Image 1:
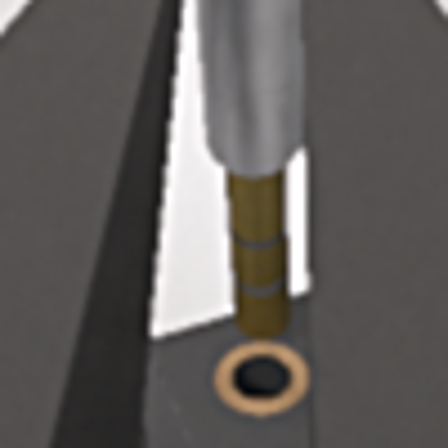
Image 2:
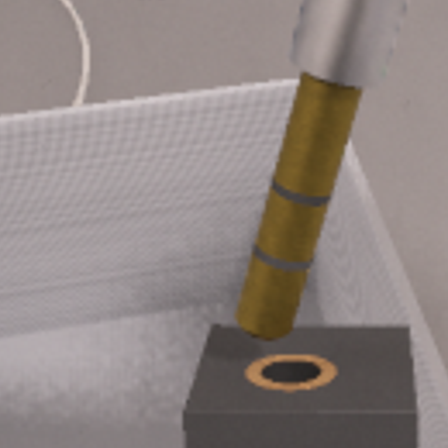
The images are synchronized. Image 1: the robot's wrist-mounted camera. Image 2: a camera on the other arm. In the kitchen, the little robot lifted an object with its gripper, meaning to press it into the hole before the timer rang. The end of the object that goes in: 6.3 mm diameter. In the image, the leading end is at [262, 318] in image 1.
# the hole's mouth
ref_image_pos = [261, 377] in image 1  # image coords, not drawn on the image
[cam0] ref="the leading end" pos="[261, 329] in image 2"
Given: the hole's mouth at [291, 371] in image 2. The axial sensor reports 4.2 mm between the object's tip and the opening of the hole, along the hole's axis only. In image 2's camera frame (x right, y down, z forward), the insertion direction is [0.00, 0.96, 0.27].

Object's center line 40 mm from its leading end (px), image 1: [250, 62]
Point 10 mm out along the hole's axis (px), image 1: [259, 295]
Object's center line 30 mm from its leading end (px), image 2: [336, 68]
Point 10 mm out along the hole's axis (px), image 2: [290, 282]
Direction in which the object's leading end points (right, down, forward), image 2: [-0.27, 0.89, 0.38]
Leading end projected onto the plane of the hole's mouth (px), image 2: [262, 366]
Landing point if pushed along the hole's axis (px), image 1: [263, 352]
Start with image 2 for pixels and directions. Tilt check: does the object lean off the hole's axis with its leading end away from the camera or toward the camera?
Away
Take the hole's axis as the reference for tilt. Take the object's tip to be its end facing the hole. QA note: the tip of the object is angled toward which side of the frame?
Left
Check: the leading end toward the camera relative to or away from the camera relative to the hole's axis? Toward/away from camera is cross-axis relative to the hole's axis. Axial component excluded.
Away
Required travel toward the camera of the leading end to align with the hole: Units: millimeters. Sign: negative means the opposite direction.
2
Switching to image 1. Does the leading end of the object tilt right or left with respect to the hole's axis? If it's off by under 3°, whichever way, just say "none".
none
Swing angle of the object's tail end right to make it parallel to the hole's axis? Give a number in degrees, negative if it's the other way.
1
